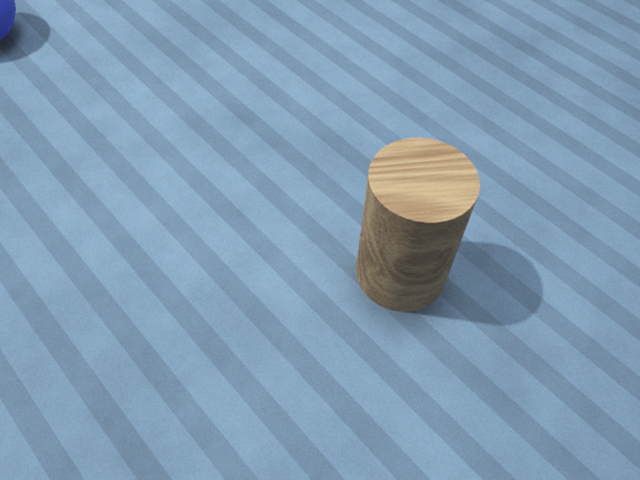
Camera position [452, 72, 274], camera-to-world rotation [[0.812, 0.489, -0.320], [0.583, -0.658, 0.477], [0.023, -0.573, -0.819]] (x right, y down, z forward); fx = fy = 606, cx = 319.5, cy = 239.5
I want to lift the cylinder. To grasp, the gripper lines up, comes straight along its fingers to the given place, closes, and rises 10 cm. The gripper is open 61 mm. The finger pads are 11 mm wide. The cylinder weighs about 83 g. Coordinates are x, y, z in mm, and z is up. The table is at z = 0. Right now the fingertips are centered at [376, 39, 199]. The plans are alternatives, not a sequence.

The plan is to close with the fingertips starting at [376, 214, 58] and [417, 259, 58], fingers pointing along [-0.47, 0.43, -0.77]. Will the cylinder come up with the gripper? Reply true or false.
true

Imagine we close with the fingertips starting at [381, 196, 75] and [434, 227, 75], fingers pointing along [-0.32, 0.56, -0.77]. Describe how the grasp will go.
The fingers miss it, and close on air.

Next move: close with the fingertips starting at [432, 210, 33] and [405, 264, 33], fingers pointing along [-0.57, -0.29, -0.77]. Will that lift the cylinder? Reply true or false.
false

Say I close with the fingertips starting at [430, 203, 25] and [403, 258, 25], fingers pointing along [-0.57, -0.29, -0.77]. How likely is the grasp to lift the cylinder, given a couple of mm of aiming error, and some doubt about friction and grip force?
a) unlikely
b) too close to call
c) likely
a

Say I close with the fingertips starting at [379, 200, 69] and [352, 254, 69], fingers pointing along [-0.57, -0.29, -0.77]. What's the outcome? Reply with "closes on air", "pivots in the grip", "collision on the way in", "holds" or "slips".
slips

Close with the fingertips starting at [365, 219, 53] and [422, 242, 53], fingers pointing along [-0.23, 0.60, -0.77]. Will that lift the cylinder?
Yes.

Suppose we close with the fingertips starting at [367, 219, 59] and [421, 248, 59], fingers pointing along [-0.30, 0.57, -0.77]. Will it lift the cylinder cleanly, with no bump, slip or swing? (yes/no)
yes

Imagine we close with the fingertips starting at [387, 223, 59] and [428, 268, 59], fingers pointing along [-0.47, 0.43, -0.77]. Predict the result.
A finger hits the cylinder on the way in.

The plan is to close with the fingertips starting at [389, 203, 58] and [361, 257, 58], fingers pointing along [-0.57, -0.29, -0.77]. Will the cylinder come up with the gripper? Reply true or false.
true

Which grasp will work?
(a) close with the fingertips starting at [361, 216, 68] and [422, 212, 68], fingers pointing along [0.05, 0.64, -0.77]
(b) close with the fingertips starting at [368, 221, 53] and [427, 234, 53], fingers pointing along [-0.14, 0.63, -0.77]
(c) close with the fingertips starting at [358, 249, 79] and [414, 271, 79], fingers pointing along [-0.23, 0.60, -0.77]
(b)
